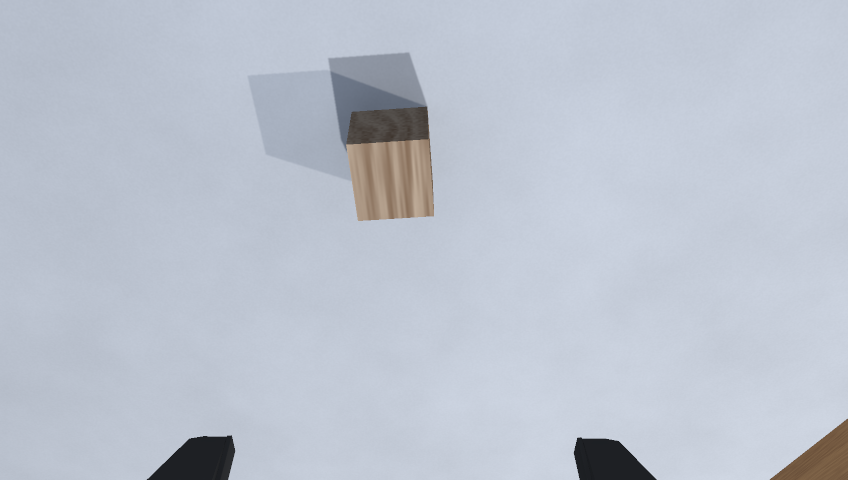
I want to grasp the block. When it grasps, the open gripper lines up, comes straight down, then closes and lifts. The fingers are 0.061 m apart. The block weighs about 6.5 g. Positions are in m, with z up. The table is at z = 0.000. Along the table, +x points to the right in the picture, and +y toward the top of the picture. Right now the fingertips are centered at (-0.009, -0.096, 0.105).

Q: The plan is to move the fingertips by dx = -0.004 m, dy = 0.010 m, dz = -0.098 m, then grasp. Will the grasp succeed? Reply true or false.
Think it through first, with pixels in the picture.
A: Open fingertips: (288, 133) and (502, 136)
Their height above the table: 0.007 m
Way in: clear.
The fingers overlap it by 0.013 m from their tips.
Width at the pads: 0.021 m
Once gripped, the pads press on it head-on.
Weight: about 6.5 g
Center of mass: (392, 163), 0.008 m horizontally from the middle of where it's gripped
The pads can hold that.
Answer: true
